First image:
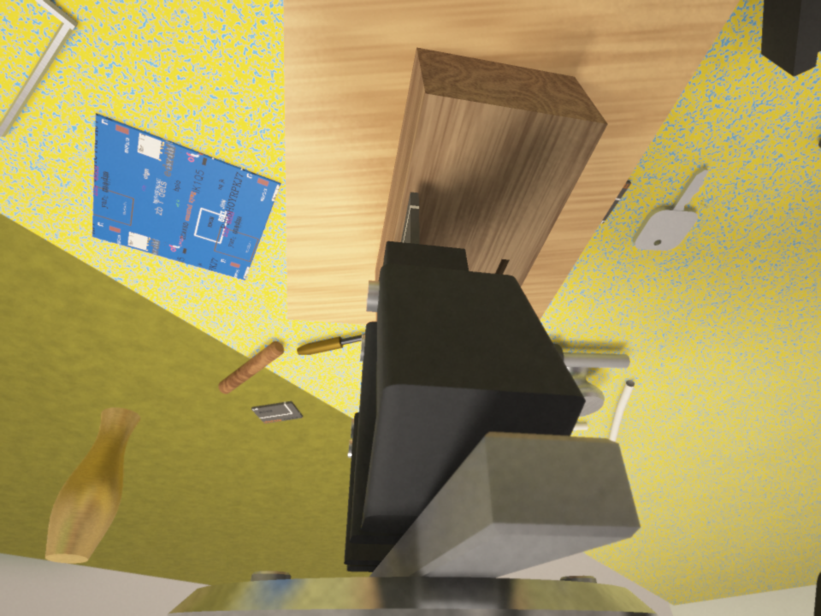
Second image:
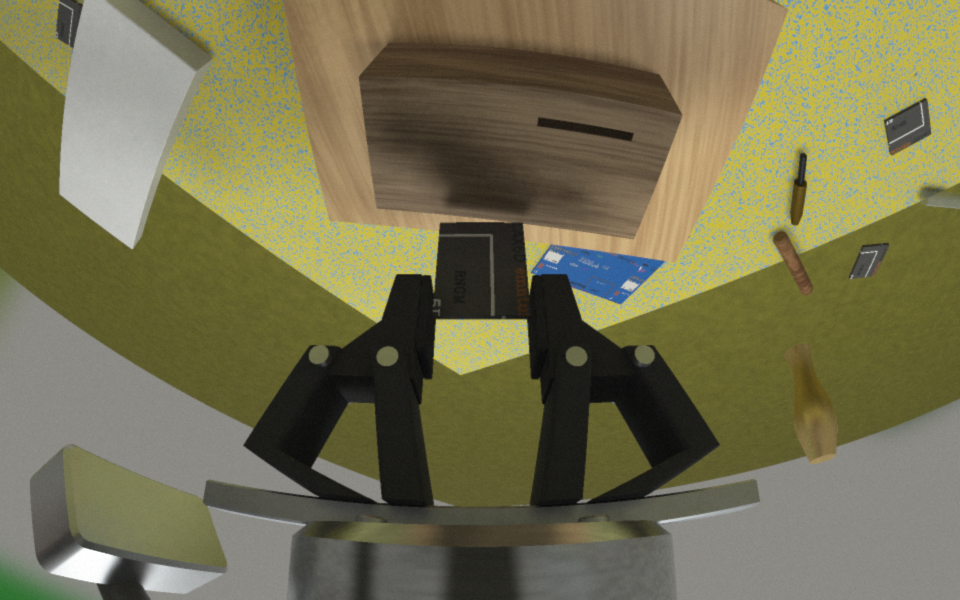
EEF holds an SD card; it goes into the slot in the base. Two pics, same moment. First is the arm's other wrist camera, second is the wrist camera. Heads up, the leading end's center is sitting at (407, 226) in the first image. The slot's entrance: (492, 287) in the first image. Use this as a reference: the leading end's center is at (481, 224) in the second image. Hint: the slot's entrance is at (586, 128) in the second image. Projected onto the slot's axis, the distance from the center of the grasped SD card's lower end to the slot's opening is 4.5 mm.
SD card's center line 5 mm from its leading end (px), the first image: (407, 240)
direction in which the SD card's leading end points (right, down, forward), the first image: [0.00, -0.82, 0.57]
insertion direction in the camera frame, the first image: [-0.06, -0.76, 0.65]
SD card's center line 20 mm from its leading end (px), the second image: (481, 278)
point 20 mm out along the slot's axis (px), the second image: (593, 174)
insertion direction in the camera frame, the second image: [0.11, -0.79, 0.60]
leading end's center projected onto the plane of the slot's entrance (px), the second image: (483, 214)
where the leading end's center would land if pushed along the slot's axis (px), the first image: (406, 216)

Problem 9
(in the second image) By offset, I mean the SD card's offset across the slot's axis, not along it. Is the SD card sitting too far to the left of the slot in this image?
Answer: Yes

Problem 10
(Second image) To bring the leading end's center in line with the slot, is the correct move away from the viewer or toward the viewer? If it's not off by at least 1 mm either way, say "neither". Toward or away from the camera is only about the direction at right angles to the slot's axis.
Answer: toward

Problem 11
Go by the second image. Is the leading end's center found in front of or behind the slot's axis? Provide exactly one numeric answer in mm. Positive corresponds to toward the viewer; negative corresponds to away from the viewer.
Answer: -30.8

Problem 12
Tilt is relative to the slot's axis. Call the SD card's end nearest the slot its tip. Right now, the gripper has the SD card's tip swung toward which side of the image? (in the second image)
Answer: Left

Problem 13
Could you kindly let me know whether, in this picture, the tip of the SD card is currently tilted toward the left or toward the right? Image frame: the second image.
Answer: The tip is tilted toward the left.

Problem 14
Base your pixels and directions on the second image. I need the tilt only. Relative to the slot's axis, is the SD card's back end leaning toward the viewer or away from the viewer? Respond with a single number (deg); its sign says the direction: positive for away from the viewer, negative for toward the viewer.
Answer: +3.0

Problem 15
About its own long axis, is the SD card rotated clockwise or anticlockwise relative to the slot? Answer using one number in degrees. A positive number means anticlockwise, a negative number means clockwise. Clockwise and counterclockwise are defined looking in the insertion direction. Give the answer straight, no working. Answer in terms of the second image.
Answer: +2.6

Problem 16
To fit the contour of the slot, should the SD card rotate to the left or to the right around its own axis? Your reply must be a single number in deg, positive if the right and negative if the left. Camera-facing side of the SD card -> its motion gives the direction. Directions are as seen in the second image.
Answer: +2.6

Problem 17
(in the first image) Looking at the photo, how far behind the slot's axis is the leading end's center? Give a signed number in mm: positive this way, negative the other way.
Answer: -35.0

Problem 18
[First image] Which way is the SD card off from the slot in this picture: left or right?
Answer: left

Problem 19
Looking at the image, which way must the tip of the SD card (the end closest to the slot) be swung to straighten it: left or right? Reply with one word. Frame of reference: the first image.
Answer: left

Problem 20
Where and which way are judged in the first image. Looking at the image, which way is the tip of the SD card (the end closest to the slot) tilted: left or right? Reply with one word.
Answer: right
